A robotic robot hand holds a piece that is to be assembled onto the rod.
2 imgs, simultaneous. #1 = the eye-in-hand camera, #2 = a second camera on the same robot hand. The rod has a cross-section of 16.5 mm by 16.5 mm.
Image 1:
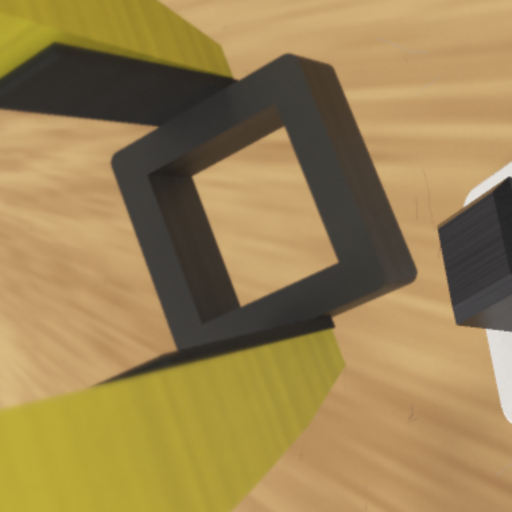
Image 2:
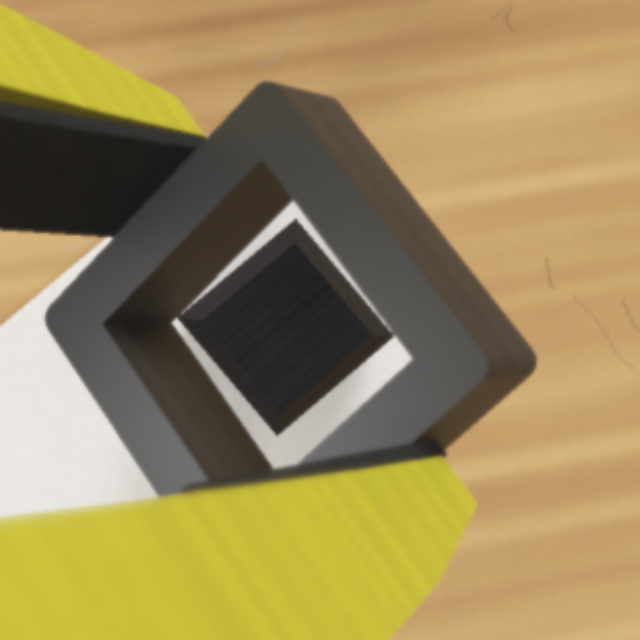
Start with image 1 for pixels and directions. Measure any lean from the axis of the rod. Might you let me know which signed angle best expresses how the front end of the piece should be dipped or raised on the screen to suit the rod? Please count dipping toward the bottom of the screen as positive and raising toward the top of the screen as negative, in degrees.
+5°

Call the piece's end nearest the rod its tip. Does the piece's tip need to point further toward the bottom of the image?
Yes

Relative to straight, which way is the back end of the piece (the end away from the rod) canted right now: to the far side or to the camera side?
Camera side

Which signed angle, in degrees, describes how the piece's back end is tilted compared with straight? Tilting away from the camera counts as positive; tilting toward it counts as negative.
-33°

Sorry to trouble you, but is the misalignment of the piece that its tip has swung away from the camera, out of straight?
Yes
